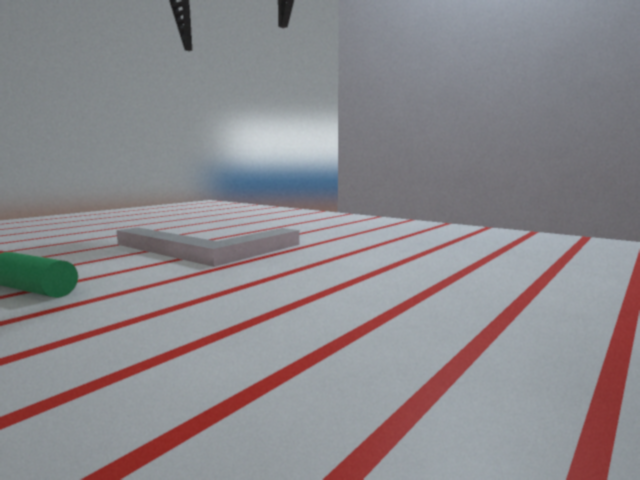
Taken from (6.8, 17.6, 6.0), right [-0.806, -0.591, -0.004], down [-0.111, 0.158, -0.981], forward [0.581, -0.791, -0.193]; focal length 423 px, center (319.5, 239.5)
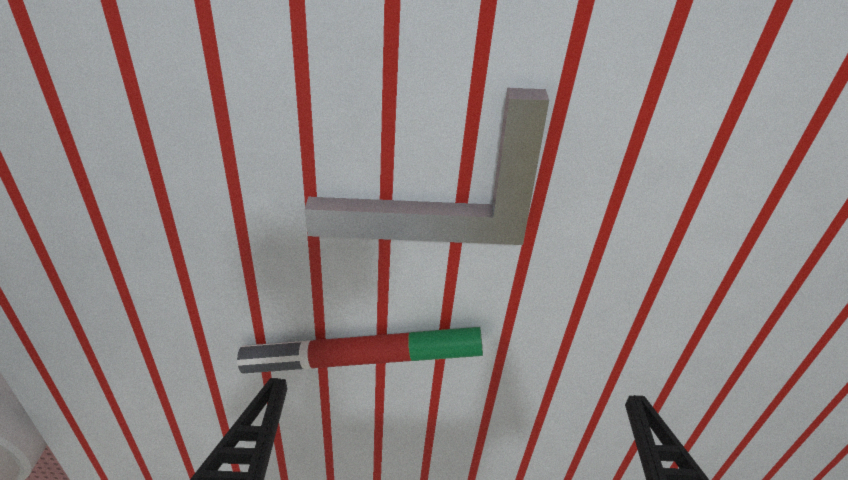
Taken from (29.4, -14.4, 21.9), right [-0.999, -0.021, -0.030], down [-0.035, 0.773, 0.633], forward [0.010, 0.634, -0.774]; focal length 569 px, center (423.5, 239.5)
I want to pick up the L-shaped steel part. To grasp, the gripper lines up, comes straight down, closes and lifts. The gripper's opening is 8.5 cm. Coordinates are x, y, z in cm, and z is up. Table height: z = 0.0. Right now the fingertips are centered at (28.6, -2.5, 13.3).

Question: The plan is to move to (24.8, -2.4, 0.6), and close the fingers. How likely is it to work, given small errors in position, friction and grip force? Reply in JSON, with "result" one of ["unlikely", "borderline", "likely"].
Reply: {"result": "likely"}
